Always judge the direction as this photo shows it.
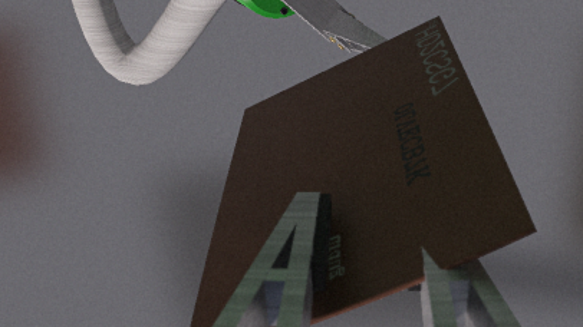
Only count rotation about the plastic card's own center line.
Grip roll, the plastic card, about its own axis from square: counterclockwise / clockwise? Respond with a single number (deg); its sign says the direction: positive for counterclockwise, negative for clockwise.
27
